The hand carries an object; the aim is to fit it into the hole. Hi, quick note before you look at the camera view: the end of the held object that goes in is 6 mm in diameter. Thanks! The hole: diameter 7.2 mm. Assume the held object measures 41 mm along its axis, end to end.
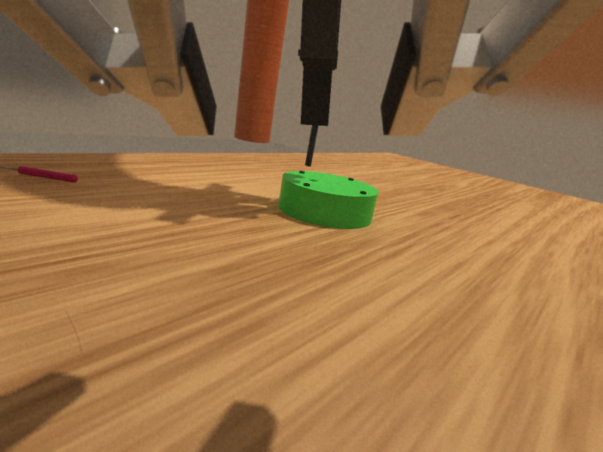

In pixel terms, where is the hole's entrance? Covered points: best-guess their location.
(313, 180)
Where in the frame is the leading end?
(307, 165)
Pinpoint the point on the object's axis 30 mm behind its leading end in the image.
(314, 130)
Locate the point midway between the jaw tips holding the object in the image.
(315, 125)
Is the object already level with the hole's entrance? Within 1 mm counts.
no
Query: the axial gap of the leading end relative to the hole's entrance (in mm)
10.7 mm
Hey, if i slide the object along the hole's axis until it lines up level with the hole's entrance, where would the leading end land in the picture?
(305, 177)
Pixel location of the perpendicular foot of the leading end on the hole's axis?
(315, 167)
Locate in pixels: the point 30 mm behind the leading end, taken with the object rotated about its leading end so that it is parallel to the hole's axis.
(313, 130)
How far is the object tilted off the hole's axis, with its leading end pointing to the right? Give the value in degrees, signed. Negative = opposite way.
-1
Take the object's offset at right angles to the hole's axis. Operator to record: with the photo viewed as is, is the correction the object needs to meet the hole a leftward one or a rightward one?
Rightward
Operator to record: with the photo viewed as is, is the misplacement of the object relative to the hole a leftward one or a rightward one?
Leftward
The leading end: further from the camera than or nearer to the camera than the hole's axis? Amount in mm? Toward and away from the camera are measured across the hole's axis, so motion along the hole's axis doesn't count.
Unclear from this view: probably between 1.0 mm further and 19.0 mm further. I'd look again from closer, or from another side.
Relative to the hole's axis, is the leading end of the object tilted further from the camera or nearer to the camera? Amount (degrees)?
Hard to tell from this view: somewhere between 10 deg nearer and 20 deg further. I'd look again from closer, or from another side.
